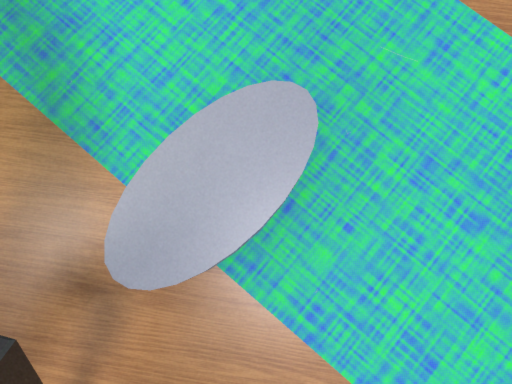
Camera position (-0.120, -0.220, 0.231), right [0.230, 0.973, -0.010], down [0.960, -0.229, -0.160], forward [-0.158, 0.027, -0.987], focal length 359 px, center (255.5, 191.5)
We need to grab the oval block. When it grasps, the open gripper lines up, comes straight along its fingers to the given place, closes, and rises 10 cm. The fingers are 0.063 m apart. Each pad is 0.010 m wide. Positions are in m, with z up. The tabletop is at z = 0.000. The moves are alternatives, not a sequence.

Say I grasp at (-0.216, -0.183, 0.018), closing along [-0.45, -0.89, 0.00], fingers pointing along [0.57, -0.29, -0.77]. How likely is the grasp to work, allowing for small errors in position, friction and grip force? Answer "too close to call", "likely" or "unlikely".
unlikely

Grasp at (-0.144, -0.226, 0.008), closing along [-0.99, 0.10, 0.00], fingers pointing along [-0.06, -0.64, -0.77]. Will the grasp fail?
Yes
